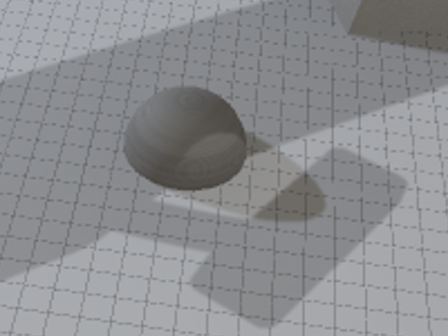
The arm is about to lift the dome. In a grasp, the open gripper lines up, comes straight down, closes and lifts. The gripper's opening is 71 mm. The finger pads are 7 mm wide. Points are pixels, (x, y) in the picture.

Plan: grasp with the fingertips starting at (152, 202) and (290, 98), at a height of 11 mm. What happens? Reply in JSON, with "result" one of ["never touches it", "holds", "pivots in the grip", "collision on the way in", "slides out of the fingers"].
{"result": "slides out of the fingers"}
